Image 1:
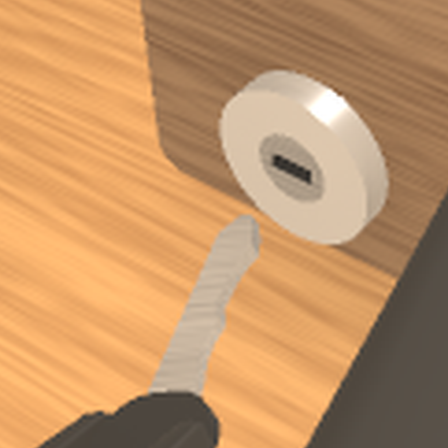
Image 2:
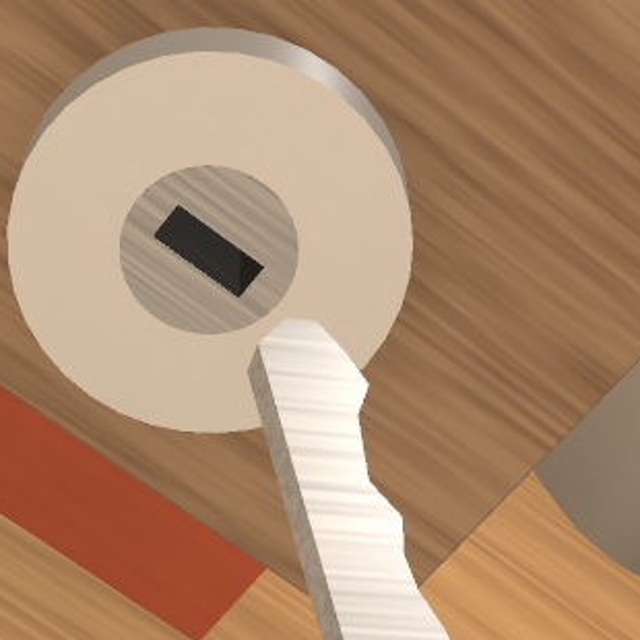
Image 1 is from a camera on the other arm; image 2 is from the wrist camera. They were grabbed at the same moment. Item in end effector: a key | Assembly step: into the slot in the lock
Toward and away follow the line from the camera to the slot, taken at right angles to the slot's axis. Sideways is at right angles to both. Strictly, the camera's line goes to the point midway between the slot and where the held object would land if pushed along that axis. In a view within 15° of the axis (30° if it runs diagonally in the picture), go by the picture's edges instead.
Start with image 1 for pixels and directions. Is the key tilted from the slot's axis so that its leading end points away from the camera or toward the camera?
away
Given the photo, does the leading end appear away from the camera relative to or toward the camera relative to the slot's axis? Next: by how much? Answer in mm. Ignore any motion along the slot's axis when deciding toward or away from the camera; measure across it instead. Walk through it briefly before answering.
Image 1: leading end at (249, 220), slot at (291, 168)
Image 2: leading end at (295, 333), slot at (208, 251)
Let g be the gap along the axis, d the offset away from image 1's camera, and s the offset downward in image 1
s ≈ 1.3 mm
In image 1 it looks 9.9 mm out along the axis: 0.83 g + 0.55 d = 9.9
In image 2 it looks 6.3 mm across the axis (right is positive): -0.93 d + 0.37 s = 6.3
Solving: g = 16.1 mm, d = -6.3 mm
So: toward, 6.3 mm
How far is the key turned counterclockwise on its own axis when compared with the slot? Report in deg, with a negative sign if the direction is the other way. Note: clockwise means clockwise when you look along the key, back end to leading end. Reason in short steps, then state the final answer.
Across its leading end, its midline runs from (243, 221) to (255, 219)
Matched to the slot, that would run from (242, 219) to (256, 221)
So it's rolled about 22° counterclockwise
So: 22
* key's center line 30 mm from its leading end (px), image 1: (175, 392)
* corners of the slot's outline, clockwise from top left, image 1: (271, 152), (311, 170), (312, 185), (272, 166)
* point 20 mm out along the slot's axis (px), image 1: (210, 245)
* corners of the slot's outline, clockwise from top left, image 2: (178, 203), (264, 267), (238, 298), (152, 236)
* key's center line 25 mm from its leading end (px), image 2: (378, 603)
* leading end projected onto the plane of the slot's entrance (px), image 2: (294, 244)
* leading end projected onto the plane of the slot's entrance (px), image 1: (313, 159)
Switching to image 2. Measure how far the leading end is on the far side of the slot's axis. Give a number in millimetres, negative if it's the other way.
-0.8
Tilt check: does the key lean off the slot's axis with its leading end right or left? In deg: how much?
left, 12°
